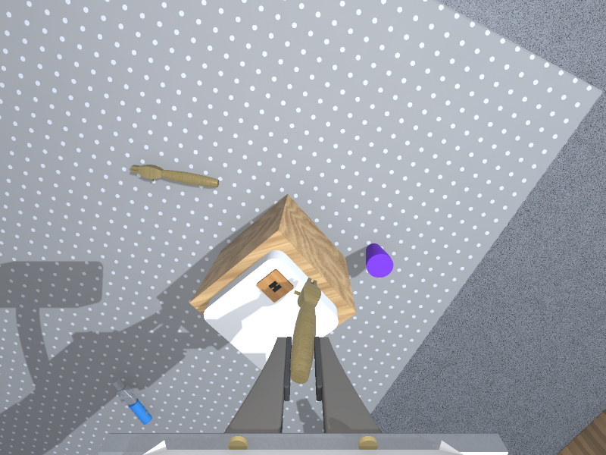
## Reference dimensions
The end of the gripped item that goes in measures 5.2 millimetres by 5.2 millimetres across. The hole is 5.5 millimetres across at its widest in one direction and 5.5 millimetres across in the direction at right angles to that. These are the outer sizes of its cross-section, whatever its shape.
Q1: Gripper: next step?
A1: Tilt the gripped item's back end 3° right and 2° away from the camera, pivoting on its leading end. Roll it 26° clockwise, as seen from its back end. Shift the gripped item 20 mm left and 12 mm away from the camera. Then slide it straight in.
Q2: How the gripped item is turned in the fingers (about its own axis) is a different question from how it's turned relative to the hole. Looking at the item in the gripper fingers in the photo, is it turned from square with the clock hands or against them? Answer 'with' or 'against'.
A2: with
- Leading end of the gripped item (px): (311, 282)
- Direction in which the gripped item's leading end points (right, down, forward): [0.08, -0.31, 0.95]
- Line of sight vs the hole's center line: 32°
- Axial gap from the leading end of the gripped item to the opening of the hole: 12 mm
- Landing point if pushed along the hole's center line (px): (311, 272)
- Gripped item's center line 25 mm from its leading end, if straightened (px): (310, 309)
